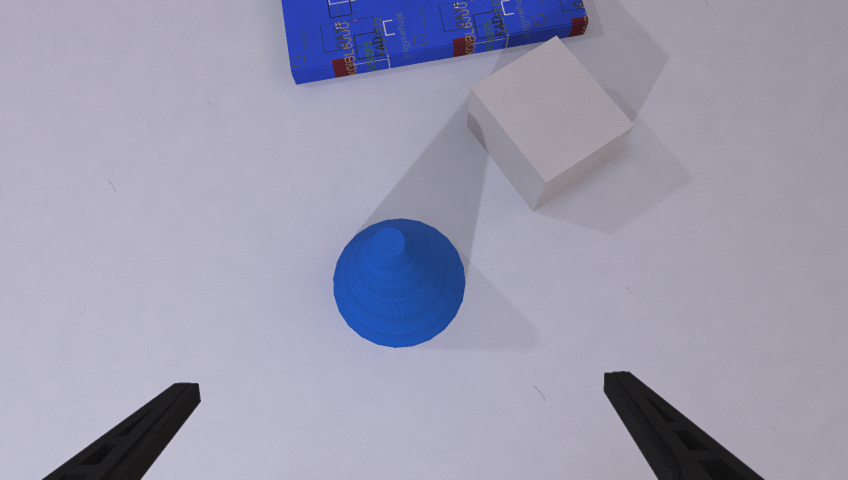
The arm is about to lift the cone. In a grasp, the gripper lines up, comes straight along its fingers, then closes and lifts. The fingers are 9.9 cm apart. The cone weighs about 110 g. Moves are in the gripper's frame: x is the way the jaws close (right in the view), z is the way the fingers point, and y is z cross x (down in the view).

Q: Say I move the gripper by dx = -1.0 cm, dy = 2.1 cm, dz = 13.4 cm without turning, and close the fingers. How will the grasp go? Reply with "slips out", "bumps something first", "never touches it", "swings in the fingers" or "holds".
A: slips out

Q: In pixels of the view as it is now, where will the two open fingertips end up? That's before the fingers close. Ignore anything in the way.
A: (290, 300) and (498, 294)

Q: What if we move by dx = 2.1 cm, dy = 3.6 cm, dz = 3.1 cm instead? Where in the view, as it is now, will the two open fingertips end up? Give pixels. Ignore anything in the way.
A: (317, 450) and (638, 442)
